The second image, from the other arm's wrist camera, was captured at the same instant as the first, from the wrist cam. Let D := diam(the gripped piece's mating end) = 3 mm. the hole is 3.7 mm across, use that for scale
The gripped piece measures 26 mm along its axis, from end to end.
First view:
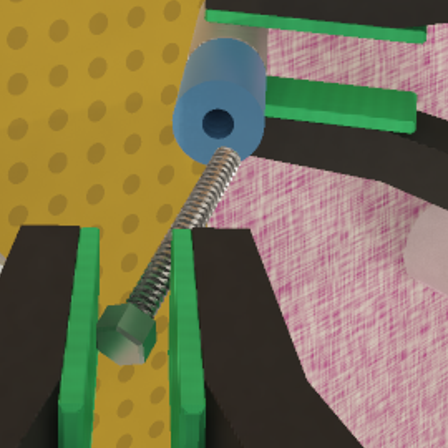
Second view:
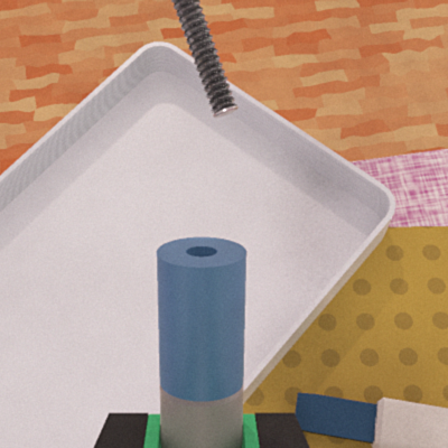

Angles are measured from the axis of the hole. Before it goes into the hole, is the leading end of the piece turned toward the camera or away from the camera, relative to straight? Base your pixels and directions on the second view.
toward

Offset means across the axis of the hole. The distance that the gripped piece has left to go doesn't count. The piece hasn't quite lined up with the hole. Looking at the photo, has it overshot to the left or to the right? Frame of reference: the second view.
It has overshot to the right.

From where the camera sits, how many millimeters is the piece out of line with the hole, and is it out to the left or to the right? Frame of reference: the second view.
3 mm, to the right

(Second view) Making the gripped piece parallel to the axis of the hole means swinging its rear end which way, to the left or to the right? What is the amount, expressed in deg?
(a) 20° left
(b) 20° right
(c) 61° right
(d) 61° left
b

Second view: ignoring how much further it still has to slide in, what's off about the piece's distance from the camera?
it's too close
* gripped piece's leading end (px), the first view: (228, 157)
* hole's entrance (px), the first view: (218, 124)
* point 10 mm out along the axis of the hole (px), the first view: (213, 156)
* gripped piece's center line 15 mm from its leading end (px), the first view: (170, 257)
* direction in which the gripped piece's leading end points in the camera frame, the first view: [0.39, -0.57, 0.72]
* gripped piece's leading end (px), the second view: (226, 113)
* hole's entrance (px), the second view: (201, 251)
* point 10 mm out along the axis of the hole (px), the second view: (201, 168)
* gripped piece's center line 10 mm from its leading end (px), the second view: (194, 25)
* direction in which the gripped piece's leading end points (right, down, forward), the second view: [0.34, 0.94, 0.07]
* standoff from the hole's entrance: 17 mm
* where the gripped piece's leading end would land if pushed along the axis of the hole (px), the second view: (224, 256)
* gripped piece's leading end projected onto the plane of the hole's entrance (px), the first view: (234, 103)

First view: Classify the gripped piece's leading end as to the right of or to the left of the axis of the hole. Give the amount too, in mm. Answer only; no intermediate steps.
2 mm right

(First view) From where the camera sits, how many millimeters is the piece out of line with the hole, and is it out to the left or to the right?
2 mm, to the right

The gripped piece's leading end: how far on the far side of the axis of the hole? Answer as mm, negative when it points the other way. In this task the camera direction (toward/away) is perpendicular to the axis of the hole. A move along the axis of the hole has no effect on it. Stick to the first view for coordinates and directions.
-3
